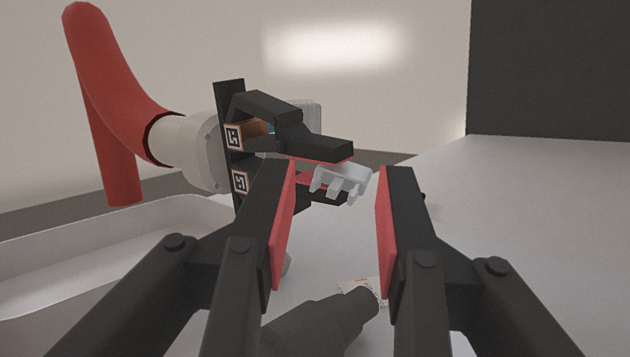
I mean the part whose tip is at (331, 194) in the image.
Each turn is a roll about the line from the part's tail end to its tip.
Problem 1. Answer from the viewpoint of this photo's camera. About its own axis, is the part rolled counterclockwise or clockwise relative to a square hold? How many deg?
Clockwise, 19°

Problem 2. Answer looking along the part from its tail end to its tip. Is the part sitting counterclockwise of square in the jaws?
Yes
